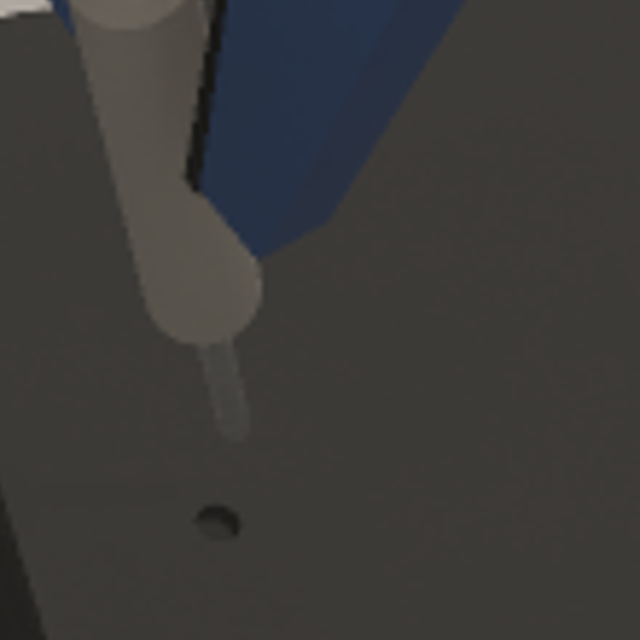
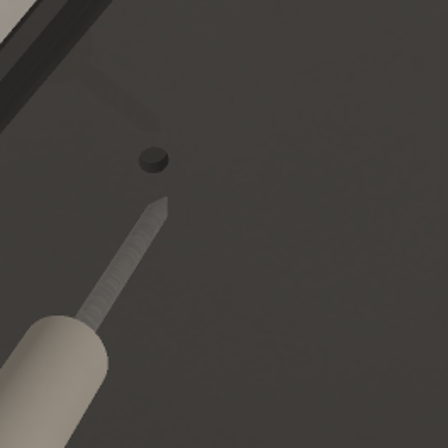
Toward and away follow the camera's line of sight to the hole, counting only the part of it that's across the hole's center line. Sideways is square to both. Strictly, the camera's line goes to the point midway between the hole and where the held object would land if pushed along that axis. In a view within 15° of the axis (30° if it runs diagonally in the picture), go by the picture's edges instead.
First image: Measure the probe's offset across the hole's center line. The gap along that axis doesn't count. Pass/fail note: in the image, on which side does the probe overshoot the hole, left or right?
Left
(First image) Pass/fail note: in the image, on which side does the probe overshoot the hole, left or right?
Left
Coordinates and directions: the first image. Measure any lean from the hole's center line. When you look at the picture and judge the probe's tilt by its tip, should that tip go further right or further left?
The tip should go further left.
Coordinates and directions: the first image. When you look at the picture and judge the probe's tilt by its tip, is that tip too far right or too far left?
The tip is too far right.
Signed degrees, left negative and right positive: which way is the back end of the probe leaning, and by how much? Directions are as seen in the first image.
-11°
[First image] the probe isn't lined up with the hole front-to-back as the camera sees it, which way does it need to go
forward, toward the camera
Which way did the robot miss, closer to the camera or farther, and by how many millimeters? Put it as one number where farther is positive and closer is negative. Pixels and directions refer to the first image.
+0.8 mm
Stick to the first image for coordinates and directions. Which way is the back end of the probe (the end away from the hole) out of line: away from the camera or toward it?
Toward it
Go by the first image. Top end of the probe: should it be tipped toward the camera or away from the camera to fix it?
away
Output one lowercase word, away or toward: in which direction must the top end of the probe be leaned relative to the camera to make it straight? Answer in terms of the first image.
away
